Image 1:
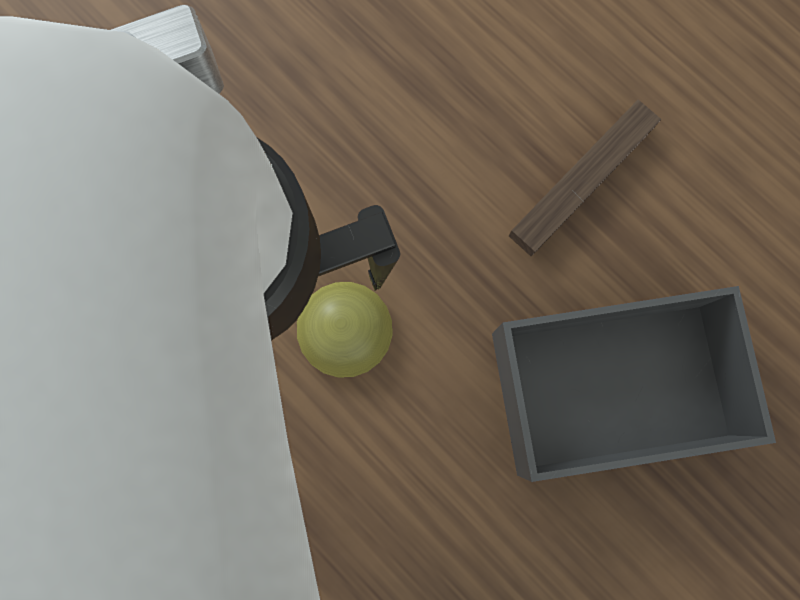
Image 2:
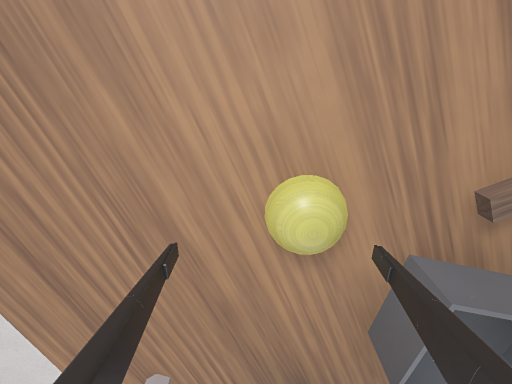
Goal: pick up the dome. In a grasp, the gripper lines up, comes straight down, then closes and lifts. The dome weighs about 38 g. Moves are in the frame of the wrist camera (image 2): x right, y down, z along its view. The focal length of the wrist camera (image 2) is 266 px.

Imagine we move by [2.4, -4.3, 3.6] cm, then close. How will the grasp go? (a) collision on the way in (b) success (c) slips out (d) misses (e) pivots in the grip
d

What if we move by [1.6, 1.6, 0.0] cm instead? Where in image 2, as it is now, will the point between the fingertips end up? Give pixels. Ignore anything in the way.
[304, 280]

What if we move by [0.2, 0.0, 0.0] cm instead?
[278, 250]

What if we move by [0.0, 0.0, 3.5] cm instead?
[271, 238]
